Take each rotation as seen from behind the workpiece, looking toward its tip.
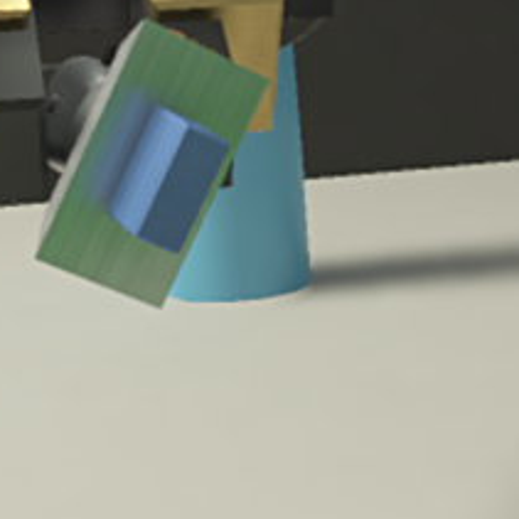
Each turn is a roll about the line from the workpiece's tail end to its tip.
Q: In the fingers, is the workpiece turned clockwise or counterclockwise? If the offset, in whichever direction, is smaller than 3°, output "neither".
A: counterclockwise

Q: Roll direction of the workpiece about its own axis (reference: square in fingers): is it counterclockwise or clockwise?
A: counterclockwise
